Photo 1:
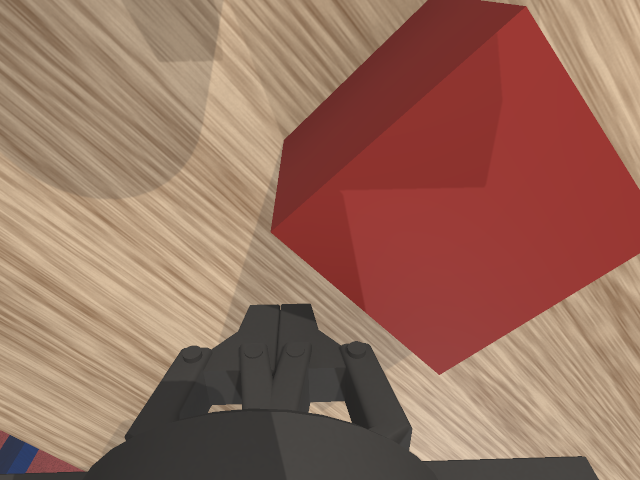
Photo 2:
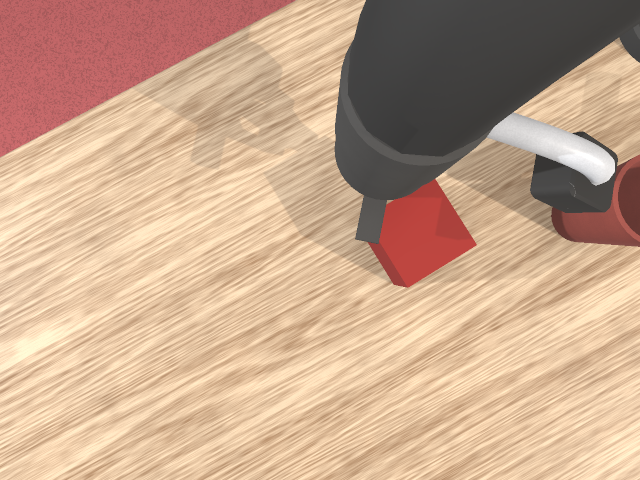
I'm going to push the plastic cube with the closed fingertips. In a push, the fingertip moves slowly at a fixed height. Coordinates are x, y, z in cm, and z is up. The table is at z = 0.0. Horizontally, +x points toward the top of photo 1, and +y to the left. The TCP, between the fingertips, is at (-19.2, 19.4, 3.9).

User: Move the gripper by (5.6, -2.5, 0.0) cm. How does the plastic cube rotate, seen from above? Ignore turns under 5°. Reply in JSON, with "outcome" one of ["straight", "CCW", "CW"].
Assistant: {"outcome": "CW"}

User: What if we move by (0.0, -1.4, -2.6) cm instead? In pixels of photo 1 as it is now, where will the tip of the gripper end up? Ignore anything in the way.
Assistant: (324, 270)

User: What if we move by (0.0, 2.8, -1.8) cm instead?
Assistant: (200, 285)
